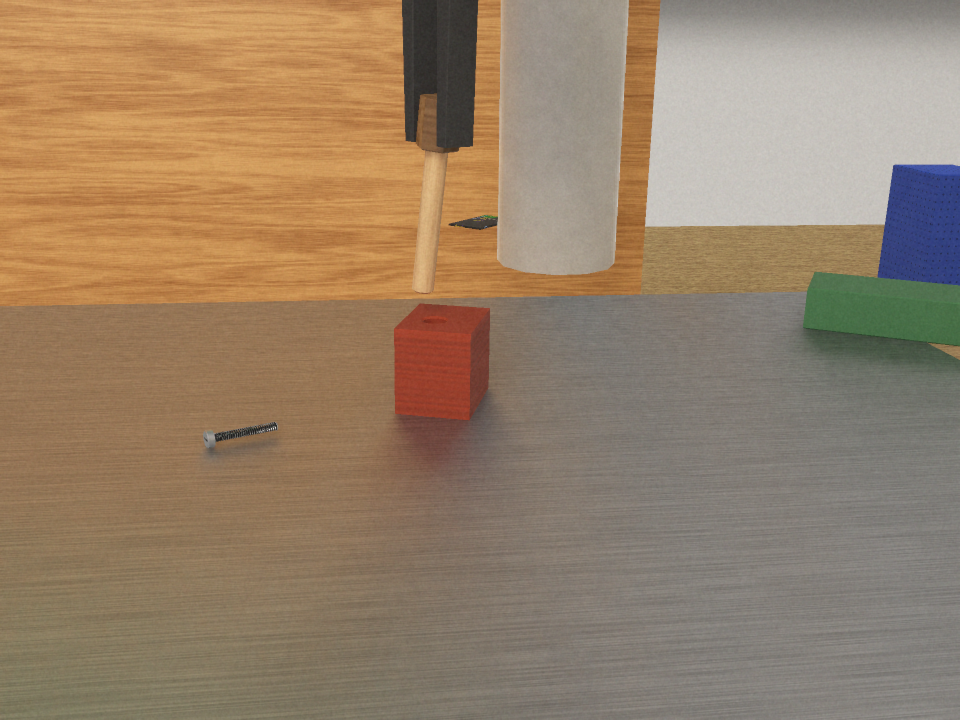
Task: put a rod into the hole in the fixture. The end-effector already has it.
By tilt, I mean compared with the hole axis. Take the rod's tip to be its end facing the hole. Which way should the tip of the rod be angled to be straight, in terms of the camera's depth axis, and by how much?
Toward the camera, 6°
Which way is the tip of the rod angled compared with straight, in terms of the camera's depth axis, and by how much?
Away from the camera, 6°
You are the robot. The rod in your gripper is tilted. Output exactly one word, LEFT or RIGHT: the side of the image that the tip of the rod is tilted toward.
LEFT
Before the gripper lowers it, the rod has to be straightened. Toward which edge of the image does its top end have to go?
Left
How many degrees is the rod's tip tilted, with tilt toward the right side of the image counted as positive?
-6°
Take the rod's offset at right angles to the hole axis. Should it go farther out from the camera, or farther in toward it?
Farther in toward the camera, 3.9 mm.
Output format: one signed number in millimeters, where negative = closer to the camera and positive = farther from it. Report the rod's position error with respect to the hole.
3.9
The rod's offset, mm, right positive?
-4.2 mm
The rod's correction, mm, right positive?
4.2 mm
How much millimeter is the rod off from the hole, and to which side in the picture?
4.2 mm to the left
